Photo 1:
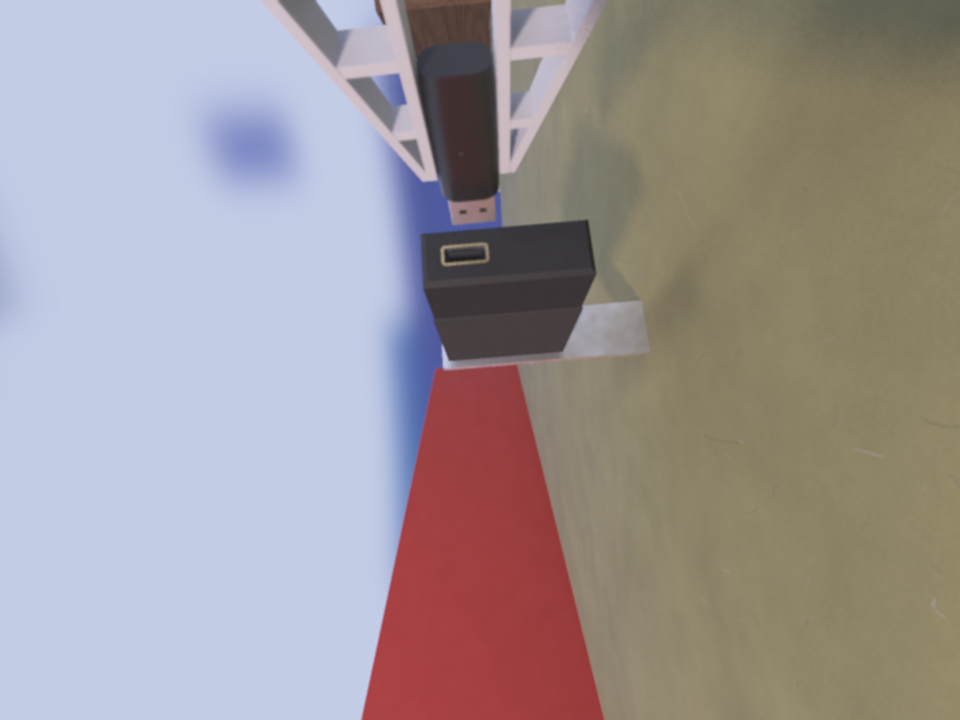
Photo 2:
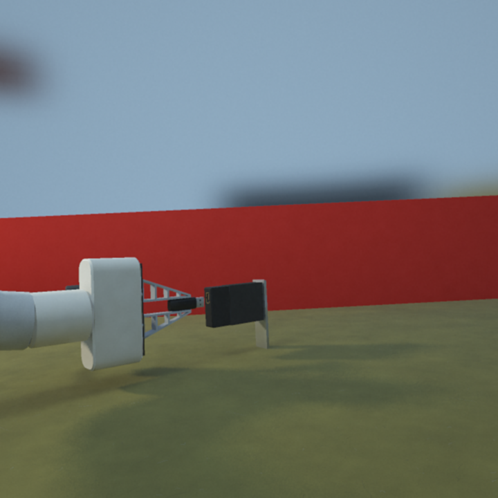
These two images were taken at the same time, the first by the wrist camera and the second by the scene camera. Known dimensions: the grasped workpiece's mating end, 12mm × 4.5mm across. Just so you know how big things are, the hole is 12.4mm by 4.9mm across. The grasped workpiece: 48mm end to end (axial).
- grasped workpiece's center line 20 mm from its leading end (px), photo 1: (467, 166)
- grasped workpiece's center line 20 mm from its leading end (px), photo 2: (189, 303)
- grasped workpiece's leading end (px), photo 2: (203, 301)
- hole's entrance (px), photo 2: (207, 297)
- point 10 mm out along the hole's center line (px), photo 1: (462, 236)
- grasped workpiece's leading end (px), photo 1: (474, 216)
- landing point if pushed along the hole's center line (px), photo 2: (210, 301)
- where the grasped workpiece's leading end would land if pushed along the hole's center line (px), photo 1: (475, 235)
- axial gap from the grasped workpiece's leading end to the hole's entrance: 0.0103 m
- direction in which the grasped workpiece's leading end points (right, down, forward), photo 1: [0.06, 0.31, 0.95]
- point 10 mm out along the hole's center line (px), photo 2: (200, 298)

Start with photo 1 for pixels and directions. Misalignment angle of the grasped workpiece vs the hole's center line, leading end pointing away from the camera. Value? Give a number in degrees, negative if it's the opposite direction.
-3.0

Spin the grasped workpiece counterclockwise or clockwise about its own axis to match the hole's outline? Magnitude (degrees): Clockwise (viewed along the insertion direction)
0.0 degrees

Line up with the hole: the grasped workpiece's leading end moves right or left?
left

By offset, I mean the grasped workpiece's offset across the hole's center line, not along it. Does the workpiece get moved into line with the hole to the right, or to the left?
left

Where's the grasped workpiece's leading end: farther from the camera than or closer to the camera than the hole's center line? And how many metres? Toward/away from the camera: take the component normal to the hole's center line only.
0.0056 m farther

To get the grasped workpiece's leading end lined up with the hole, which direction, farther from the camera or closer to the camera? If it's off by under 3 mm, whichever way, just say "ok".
closer
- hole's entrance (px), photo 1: (464, 254)
